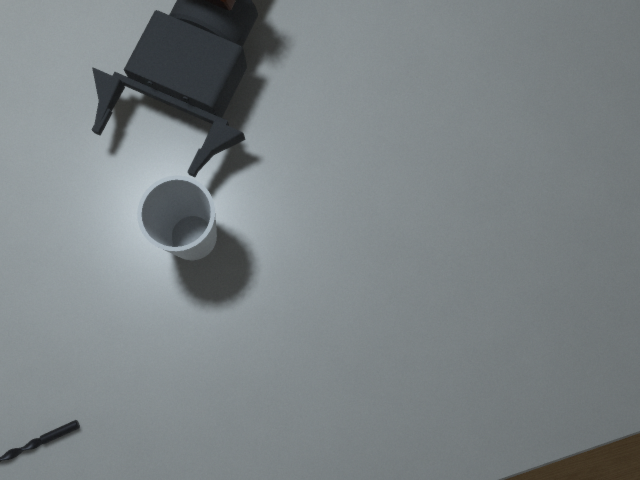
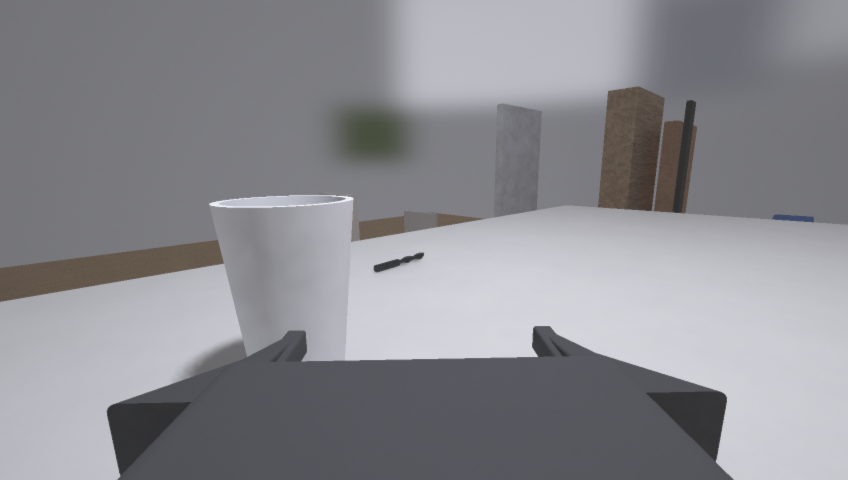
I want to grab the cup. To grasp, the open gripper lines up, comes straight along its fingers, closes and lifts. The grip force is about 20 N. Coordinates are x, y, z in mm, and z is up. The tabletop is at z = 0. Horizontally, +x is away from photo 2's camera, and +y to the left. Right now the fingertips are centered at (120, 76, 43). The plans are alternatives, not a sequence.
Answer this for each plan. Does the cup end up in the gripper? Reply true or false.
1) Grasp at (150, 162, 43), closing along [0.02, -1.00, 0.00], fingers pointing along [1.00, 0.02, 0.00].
false
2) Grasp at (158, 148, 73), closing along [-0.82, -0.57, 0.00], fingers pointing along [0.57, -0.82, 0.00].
true
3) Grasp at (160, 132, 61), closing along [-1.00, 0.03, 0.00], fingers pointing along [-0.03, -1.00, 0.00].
true
